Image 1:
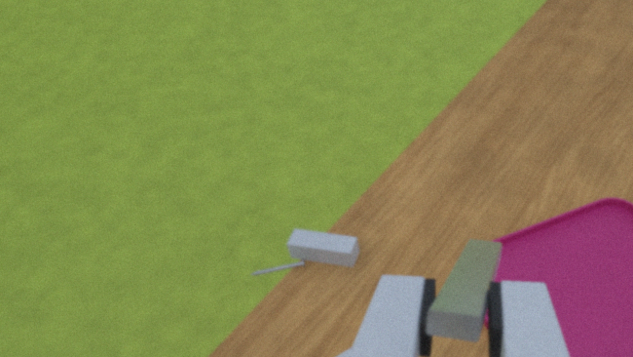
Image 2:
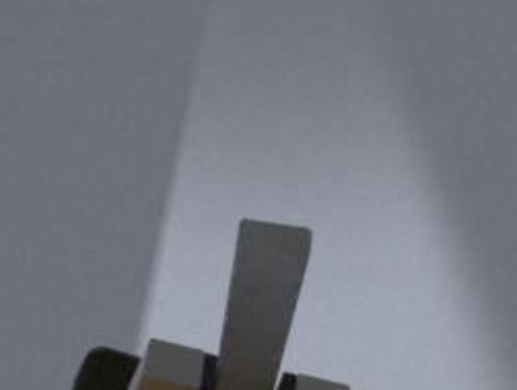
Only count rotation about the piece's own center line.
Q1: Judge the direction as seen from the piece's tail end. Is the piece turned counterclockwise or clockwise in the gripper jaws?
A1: Clockwise
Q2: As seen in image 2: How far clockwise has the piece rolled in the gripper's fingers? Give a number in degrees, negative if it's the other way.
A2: -3
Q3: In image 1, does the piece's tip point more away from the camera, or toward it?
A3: Away
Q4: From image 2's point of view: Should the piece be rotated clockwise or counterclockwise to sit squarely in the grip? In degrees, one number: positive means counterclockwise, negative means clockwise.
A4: -3
